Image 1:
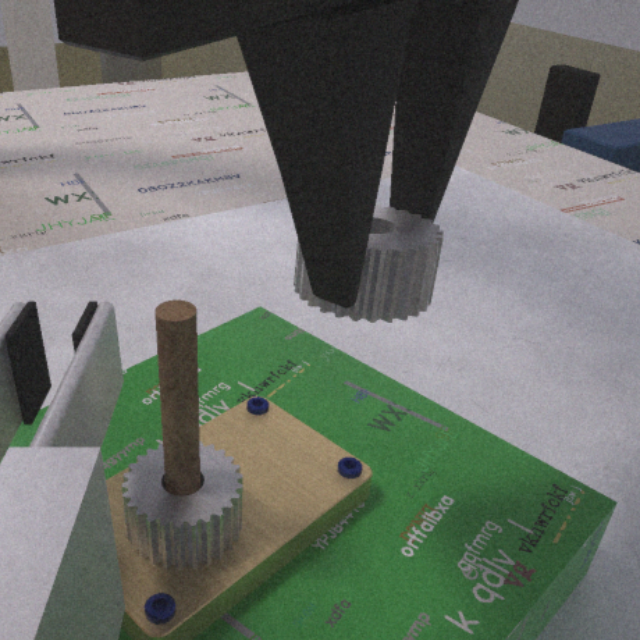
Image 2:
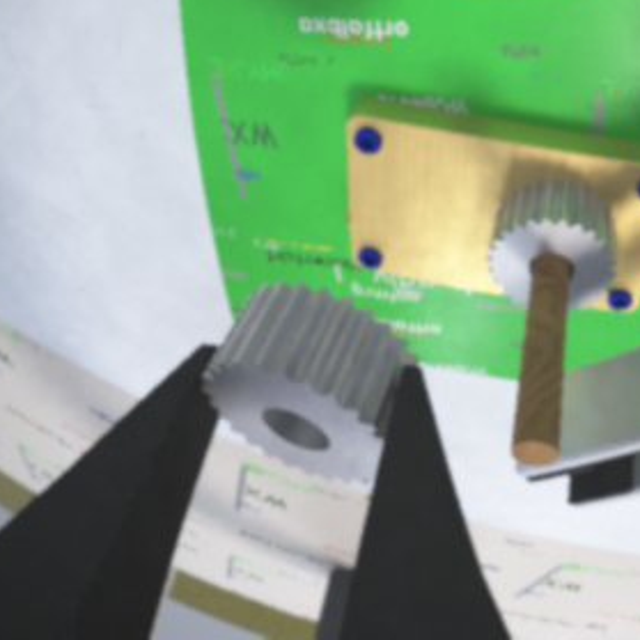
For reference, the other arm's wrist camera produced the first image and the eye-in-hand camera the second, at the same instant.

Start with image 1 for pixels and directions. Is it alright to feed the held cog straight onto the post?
Not yet. Tilt the held cog's back end 4.6° toward the viewer, pivoting on its leading end. Shift the held cog 37.7 mm to the left and 8.6 mm toward the viewer. Then push it straight on.
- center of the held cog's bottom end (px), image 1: x=361, y=291
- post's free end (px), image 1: x=175, y=310
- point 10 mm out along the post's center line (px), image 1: x=174, y=265
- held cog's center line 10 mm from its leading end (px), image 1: x=368, y=246
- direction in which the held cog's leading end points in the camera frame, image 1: [-0.06, 0.88, 0.47]
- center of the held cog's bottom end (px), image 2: x=331, y=350
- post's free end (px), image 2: x=534, y=454
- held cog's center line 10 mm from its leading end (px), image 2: x=307, y=404
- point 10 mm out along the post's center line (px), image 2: x=530, y=505
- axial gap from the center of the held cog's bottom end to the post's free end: 1.3 mm
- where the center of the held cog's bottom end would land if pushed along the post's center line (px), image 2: x=334, y=343
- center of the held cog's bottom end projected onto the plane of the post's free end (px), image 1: x=361, y=297
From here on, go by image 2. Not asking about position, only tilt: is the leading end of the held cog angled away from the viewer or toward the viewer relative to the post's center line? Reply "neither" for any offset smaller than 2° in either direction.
toward
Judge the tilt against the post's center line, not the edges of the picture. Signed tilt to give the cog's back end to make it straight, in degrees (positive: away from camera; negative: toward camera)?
-2.6°
